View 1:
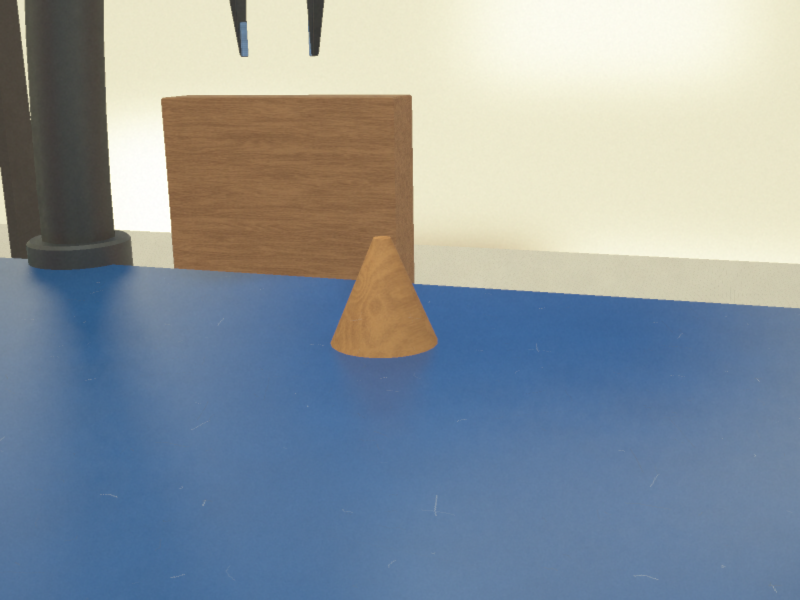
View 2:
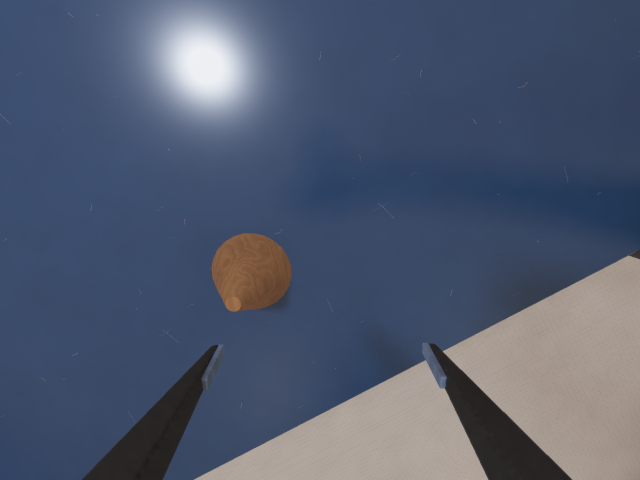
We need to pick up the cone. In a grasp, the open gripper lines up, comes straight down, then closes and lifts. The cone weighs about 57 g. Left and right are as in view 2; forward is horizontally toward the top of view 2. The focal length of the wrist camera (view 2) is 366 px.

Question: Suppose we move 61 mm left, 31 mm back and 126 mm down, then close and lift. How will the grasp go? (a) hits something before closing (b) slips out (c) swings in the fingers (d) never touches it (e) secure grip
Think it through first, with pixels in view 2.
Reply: Open fingertips: (188, 295) and (288, 294)
Their height above the table: 50 mm
Way in: clear.
The fingers overlap it by 17 mm from their tips.
Width at the pads: 24 mm
Once gripped, the pads press on it about 25° from head-on.
Weight: about 57 g
Center of mass: (246, 280), 0 mm horizontally from the middle of where it's gripped
The pads can hold that.
Answer: e
